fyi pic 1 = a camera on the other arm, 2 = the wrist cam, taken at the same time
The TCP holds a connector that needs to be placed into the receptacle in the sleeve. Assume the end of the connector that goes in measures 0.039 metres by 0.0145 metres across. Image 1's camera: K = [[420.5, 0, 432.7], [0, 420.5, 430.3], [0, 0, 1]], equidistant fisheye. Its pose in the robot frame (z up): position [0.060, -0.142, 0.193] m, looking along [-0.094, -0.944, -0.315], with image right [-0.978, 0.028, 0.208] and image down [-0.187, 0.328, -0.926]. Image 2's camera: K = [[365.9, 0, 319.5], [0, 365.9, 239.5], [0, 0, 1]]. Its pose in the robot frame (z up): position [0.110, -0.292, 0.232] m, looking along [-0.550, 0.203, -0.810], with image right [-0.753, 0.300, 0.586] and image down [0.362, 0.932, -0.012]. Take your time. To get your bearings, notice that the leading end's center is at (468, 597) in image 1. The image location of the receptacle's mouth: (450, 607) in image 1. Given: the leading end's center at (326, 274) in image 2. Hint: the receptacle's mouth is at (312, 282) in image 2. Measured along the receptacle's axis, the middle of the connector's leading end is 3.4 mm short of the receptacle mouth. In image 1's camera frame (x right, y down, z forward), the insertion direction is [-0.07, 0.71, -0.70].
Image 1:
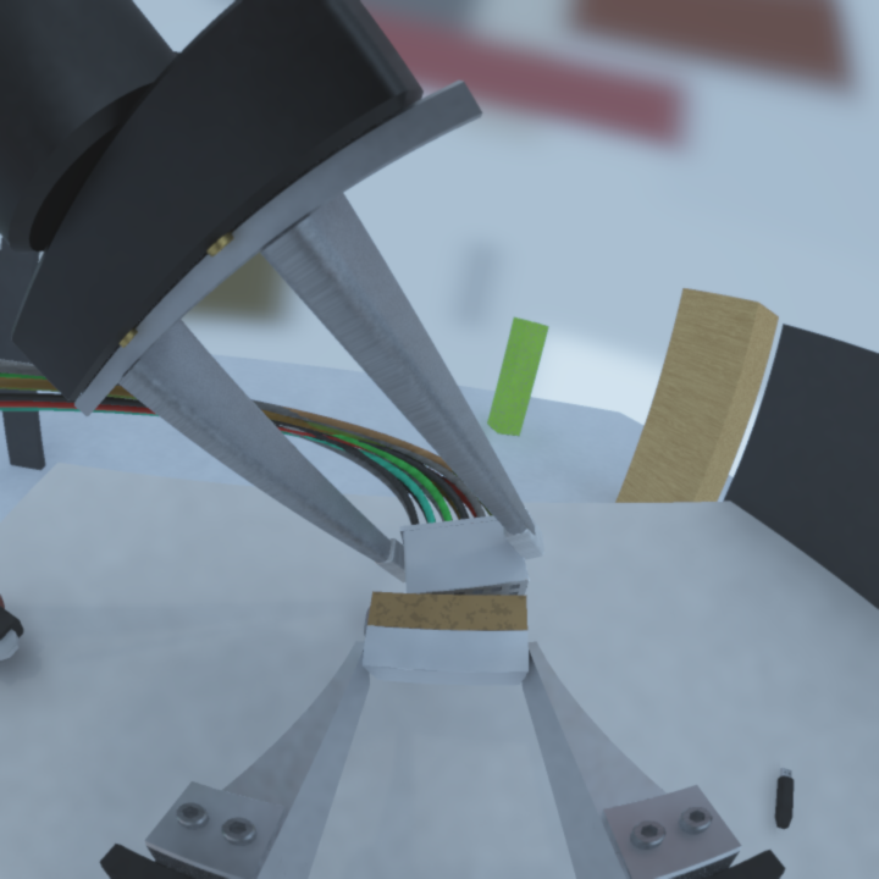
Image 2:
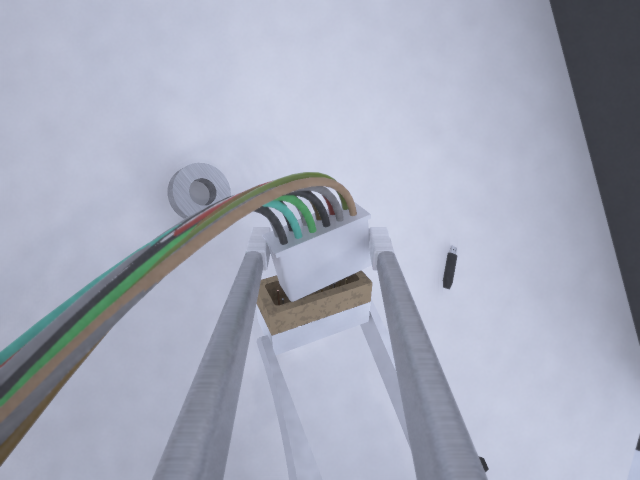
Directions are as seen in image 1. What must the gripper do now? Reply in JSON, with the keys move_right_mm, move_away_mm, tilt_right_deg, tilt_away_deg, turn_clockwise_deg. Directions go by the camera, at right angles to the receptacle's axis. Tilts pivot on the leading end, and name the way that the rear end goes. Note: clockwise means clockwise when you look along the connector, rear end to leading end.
{"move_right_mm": -5.8, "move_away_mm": 1.4, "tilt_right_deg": 9, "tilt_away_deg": -2, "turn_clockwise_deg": 1}
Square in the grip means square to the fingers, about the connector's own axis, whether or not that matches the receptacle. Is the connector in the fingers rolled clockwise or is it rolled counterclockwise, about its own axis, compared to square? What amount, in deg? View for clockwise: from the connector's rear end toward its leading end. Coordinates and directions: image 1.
26.3 degrees counterclockwise
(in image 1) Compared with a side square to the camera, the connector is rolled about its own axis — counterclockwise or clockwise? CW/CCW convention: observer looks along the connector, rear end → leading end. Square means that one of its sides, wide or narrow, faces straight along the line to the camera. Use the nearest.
counterclockwise
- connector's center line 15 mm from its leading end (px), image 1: (462, 557)
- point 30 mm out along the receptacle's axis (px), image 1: (454, 529)
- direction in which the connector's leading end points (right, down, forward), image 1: [0.09, 0.68, -0.72]
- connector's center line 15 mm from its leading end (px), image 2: (320, 246)
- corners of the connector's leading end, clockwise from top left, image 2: (278, 282), (356, 248), (373, 265), (291, 303)
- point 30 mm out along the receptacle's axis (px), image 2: (311, 222)
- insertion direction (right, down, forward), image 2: [0.00, 0.84, 0.55]
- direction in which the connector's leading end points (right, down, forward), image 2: [0.16, 0.80, 0.58]
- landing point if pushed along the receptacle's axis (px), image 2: (326, 280)
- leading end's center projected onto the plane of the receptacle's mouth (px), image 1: (468, 606)
